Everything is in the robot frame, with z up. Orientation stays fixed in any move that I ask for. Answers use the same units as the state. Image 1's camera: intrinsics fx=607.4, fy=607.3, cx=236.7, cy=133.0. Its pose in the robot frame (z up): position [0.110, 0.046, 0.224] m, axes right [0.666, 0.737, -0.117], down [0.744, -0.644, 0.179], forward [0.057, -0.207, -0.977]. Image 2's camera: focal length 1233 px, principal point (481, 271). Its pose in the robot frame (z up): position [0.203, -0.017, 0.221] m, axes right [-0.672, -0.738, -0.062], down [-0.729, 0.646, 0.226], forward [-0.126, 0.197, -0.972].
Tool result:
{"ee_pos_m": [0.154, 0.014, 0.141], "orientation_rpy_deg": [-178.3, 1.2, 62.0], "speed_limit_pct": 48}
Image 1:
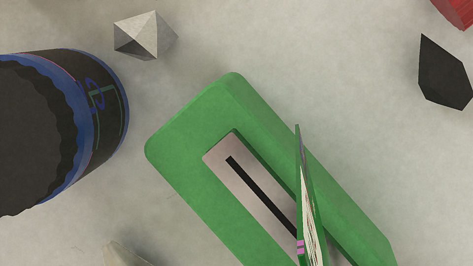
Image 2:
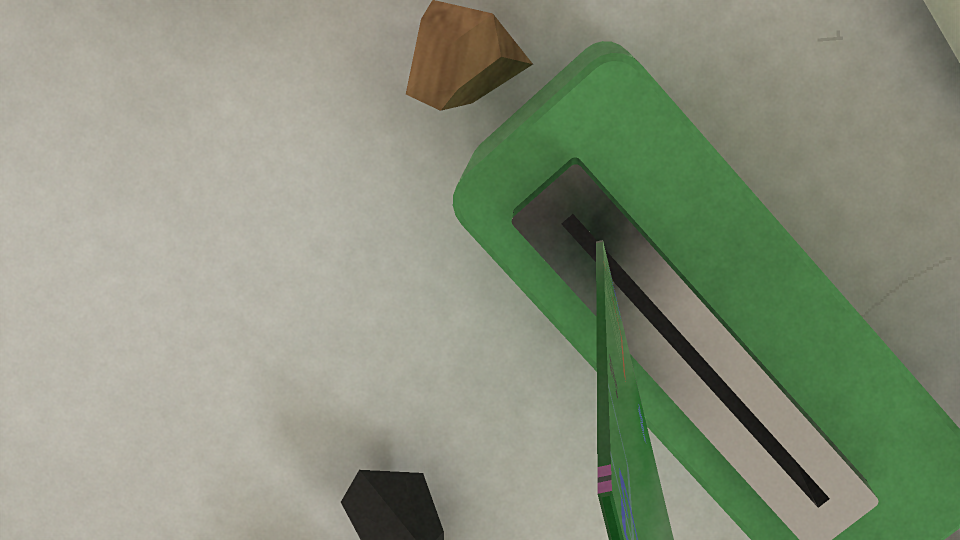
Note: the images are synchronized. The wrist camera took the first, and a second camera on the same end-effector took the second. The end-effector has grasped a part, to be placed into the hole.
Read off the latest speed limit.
48%
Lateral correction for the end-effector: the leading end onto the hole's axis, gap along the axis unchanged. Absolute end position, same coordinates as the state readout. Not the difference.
[0.154, 0.004, 0.141]
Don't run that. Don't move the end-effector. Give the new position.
[0.154, 0.014, 0.141]
